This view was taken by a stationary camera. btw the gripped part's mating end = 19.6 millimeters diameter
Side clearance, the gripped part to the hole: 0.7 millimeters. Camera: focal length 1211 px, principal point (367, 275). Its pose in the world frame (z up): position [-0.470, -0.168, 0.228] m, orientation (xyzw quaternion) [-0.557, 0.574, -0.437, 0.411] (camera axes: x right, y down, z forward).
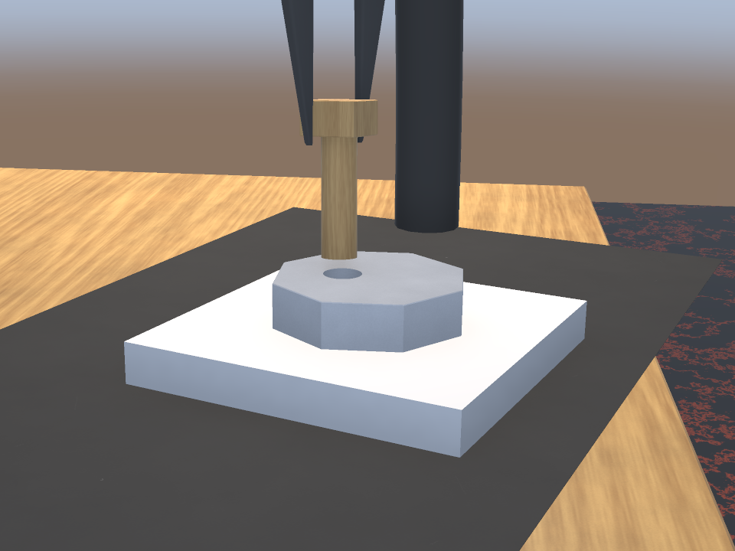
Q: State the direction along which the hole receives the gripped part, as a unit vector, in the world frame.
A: [0.00, 0.00, -1.00]
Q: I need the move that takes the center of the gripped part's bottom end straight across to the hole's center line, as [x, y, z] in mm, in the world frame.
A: [-14.1, -1.7, 0.0]
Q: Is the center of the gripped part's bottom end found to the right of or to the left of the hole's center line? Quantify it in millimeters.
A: 2.0 mm left
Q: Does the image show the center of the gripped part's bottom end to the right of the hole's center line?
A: No
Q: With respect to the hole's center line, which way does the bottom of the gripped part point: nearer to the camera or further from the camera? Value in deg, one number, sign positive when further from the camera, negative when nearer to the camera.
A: -7
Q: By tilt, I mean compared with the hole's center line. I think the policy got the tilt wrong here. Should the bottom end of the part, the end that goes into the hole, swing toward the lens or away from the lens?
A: away
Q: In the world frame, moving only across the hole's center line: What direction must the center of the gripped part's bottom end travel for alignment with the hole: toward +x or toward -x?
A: -x
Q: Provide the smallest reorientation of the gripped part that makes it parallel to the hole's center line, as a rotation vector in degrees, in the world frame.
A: [0, -7, 0]
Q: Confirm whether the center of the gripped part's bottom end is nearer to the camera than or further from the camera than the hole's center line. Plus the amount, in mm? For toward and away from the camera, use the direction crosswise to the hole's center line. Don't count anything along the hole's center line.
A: 14.1 mm further
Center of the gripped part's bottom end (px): (339, 257)
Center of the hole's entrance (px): (342, 273)
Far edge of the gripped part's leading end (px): (339, 254)
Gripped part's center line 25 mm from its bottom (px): (339, 211)
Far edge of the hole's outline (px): (342, 268)
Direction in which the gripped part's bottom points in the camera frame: [0.00, 0.99, 0.17]
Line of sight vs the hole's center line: 74 deg
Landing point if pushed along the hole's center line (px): (339, 266)
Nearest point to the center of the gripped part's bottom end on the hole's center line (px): (342, 264)
